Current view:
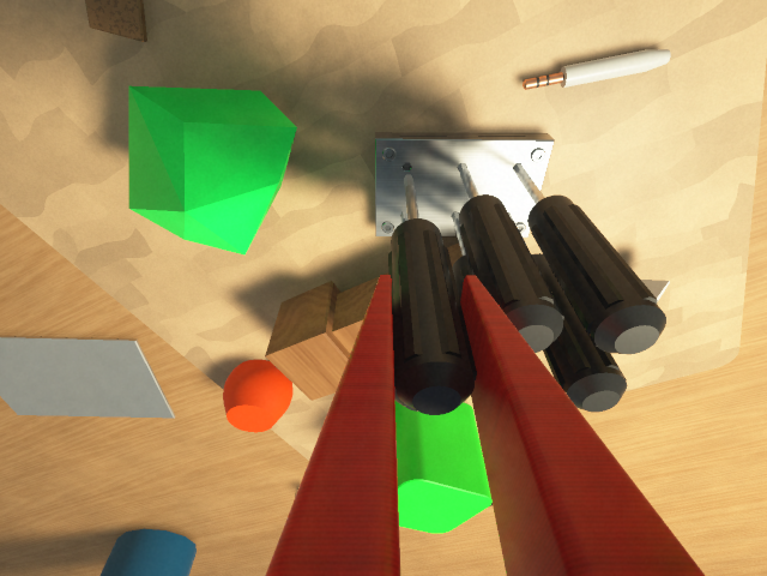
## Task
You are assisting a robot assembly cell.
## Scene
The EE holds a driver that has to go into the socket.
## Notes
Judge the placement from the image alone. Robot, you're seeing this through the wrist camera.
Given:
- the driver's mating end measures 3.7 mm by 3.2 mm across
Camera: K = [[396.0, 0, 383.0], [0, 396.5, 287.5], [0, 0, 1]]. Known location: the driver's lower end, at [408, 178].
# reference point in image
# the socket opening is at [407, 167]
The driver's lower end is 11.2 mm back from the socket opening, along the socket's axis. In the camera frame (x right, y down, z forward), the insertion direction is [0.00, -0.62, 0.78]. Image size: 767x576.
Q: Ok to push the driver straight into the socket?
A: Yes. It's lined up and straight, so guide it straight in.

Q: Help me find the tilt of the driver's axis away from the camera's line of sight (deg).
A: 23

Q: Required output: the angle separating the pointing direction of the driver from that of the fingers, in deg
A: 2

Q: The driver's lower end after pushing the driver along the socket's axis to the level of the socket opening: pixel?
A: [407, 167]
